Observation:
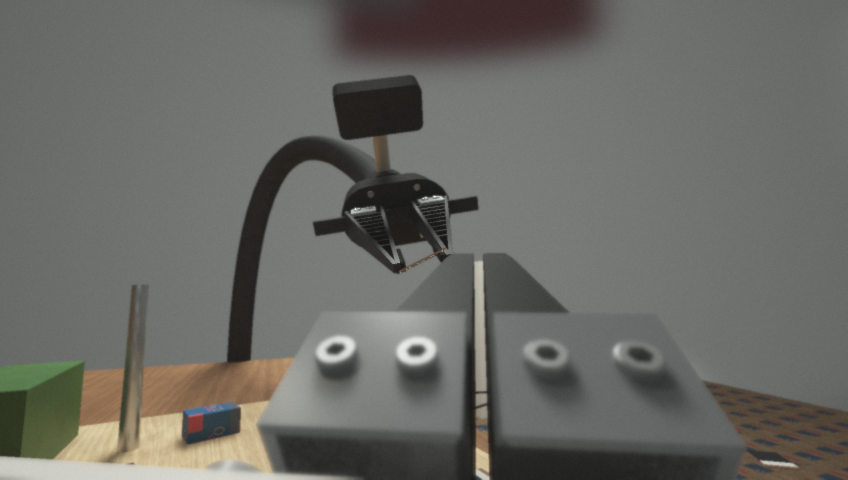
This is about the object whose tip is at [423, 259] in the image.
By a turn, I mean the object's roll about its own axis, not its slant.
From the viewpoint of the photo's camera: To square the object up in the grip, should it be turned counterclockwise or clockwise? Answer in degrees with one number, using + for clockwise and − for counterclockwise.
17
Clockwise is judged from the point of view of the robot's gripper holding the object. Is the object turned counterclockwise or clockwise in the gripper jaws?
clockwise
